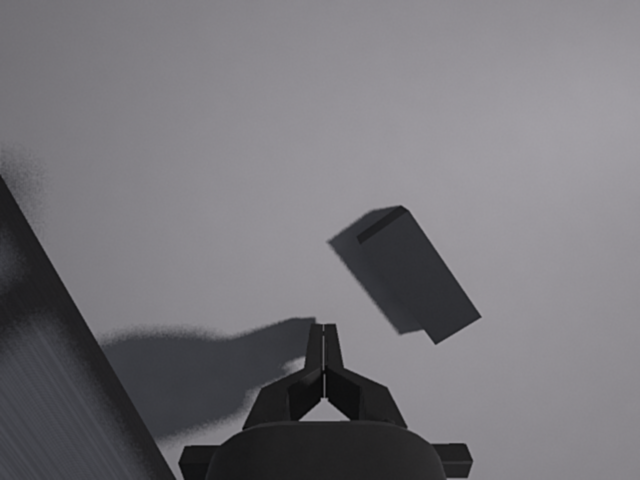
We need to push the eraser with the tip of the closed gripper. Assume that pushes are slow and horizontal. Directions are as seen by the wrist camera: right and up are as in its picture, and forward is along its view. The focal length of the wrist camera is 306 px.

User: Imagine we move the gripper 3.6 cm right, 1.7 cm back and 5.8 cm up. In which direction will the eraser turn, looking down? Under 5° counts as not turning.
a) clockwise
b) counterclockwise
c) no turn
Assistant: a
